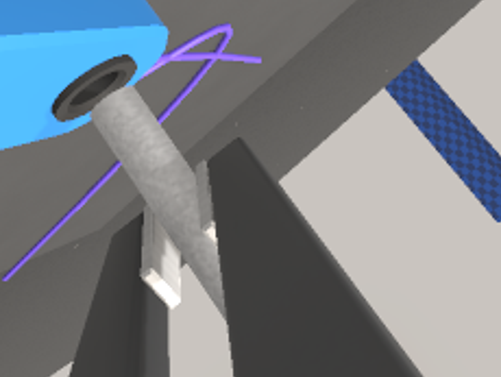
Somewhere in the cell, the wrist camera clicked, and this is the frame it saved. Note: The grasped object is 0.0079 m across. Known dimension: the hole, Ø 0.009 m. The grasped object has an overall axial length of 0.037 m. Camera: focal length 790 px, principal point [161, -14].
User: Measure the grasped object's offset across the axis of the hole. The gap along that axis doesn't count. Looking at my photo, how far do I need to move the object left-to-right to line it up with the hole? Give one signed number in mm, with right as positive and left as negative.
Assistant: -1.0 mm
